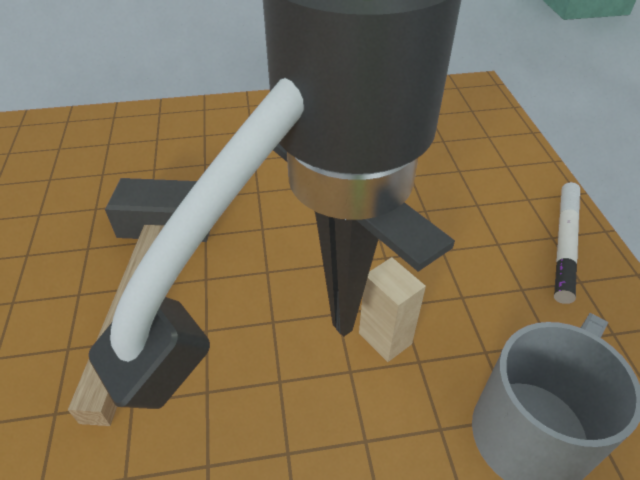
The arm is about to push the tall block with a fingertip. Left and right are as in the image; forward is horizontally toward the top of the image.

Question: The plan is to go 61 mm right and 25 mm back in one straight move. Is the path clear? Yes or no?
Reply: Yes
